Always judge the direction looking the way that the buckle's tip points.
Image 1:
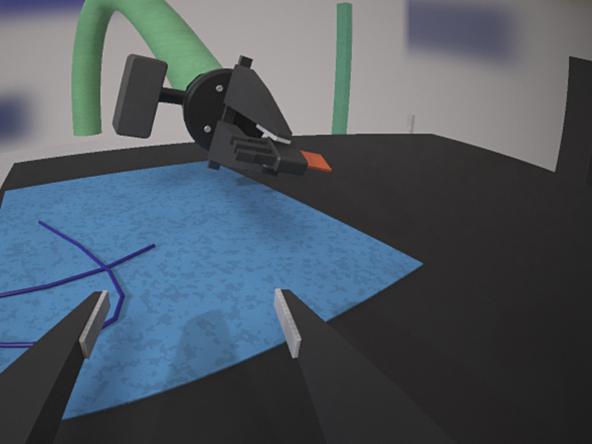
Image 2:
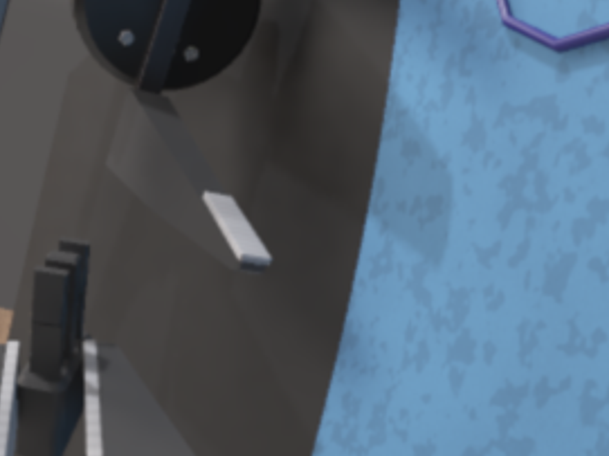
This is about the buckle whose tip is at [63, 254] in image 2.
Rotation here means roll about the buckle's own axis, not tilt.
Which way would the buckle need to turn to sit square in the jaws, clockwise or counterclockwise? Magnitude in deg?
clockwise, 14 degrees
